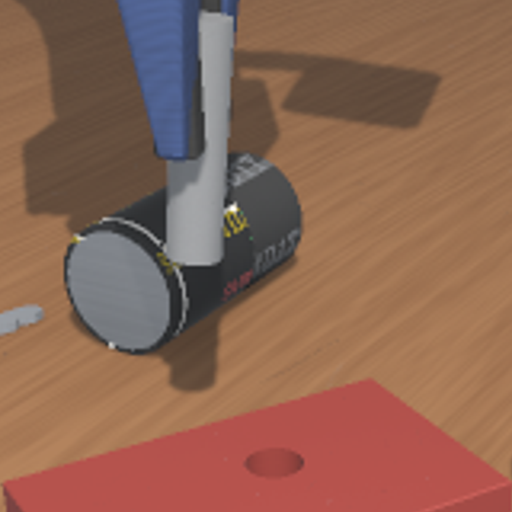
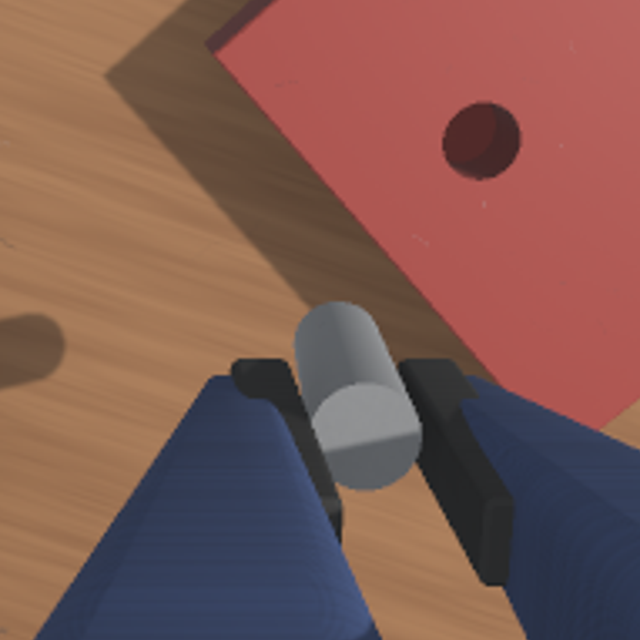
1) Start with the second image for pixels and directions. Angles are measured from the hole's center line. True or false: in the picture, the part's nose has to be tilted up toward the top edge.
True

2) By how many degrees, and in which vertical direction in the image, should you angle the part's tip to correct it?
5° up

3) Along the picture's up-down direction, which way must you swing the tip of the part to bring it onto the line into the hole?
Upward

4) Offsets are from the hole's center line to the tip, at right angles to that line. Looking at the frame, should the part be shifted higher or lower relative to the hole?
Higher

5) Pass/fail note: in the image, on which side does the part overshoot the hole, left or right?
Left

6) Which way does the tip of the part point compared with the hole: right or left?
Right

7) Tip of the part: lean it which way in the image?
Left
